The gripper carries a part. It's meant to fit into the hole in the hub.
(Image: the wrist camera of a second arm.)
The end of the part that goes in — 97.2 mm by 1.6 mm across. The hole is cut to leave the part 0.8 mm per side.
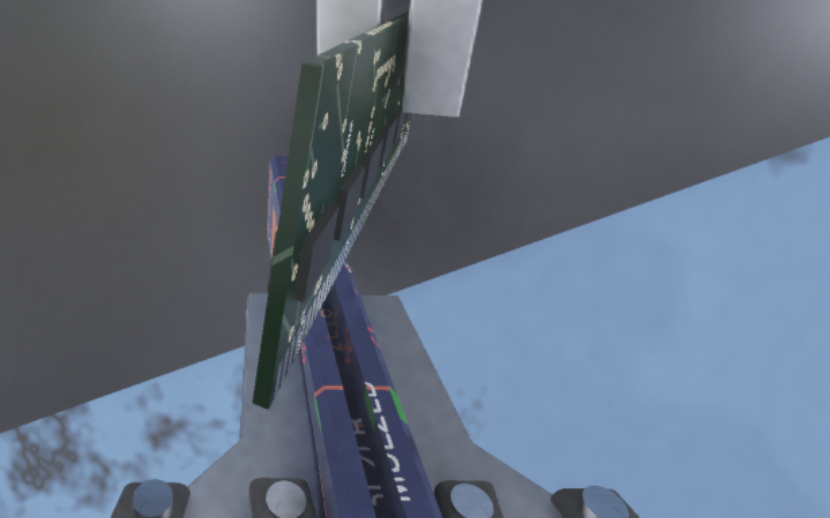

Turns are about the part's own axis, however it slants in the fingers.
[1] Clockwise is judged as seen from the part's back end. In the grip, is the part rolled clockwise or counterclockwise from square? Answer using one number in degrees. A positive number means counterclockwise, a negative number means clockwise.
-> -6.4
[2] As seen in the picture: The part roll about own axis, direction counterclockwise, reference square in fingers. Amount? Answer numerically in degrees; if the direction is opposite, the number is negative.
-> -6.4
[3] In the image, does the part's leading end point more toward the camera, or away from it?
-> away
